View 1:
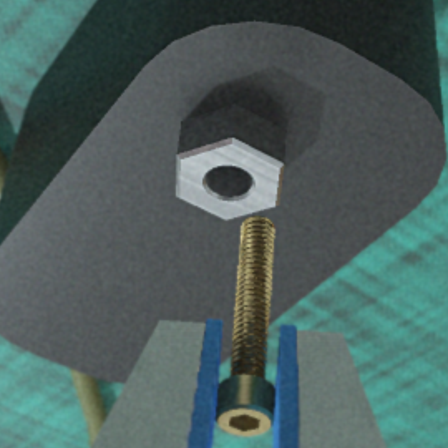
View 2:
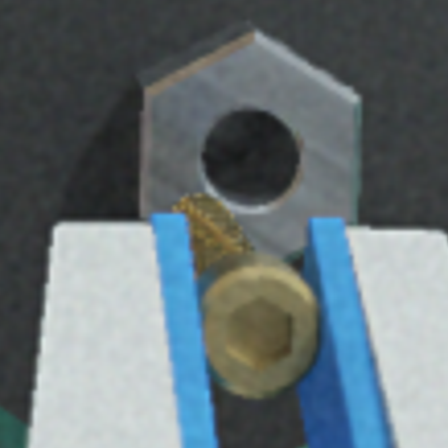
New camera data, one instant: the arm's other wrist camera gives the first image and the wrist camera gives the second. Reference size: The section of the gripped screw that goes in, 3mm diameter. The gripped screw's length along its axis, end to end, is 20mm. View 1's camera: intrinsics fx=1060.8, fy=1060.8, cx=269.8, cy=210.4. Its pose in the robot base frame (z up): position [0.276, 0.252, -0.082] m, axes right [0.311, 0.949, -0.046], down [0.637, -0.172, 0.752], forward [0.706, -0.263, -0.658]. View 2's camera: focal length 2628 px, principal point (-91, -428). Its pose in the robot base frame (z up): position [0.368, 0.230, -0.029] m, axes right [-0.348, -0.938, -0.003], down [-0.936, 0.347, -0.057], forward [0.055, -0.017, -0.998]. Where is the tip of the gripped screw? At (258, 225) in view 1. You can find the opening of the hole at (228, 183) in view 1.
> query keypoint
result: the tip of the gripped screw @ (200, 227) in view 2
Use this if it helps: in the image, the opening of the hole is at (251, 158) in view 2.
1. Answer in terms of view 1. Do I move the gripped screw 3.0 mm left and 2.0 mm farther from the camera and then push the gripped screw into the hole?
Yes. It's already straight, so go ahead.
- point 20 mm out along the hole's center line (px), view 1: (211, 362)
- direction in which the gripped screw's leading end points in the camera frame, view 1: [0.05, -0.75, 0.66]
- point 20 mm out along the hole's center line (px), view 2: (318, 245)
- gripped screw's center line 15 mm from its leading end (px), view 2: (243, 303)
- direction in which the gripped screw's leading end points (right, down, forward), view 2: [0.00, 0.06, 1.00]
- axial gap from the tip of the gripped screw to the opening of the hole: 6.6 mm
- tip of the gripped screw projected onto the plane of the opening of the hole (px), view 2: (184, 199)
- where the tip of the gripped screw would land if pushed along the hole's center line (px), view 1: (262, 172)
